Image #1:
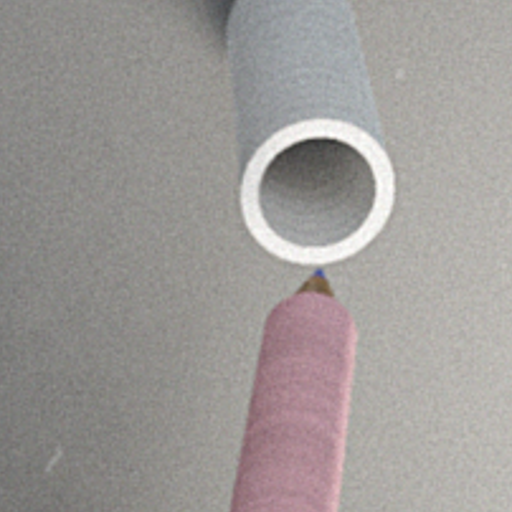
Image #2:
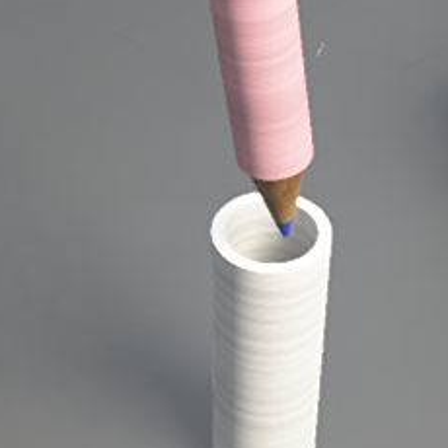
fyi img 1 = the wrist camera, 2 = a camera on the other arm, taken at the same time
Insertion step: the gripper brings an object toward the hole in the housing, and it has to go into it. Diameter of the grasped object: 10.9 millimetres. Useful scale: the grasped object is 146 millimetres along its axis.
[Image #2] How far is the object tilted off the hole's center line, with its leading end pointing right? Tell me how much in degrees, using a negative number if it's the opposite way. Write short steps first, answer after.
Leading end at (285, 234)
30 mm back along its center line: (263, 74)
If it were straight, that would be at (293, 69)
The difference has a component of 30.0 px left
At about 7.49 px/mm, that's 30.0 / 7.49 = 4.0 mm
Its back end leans asin(4.0 / 30) = 8° that way, so its leading end points right
Final answer: 8
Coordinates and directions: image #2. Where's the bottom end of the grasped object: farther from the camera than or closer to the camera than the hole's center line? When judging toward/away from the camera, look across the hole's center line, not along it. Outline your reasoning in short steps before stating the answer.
Image #2: leading end at (285, 234), hole at (271, 231)
Image #1: leading end at (318, 272), hole at (317, 193)
Let g be the gap along the axis, d the offset away from image #2's camera, and s the offset to the right in image #2
s ≈ 2.2 mm
In image #2 it looks -0.4 mm out along the axis: 0.74 g + 0.68 d = -0.4
In image #1 it looks 9.4 mm out along the axis: 0.42 g - 0.81 d + 0.41 s = 9.4
Solving: g = 6.2 mm, d = -7.3 mm
Final answer: Closer
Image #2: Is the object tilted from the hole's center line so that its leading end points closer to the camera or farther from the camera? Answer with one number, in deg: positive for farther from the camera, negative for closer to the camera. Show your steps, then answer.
If it were straight, the object would be seen about 47° from end-on
It's seen about 46° from end-on
Its back end leans 47 - 46 = 1° closer to the camera, so its leading end points farther from the camera
Final answer: 1
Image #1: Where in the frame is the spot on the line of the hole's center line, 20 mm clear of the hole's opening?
(329, 267)
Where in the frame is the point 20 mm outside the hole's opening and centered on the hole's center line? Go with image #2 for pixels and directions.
(275, 130)
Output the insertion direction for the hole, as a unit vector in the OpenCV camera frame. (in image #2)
[-0.05, 0.70, 0.71]
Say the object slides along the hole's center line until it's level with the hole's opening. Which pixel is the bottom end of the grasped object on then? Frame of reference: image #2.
(284, 264)
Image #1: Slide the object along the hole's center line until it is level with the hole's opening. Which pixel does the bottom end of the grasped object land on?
(315, 250)
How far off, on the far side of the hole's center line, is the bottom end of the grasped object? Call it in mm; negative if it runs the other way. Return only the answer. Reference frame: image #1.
7.5
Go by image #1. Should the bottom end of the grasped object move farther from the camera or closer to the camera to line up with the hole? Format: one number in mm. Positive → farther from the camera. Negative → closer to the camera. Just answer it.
-7.5
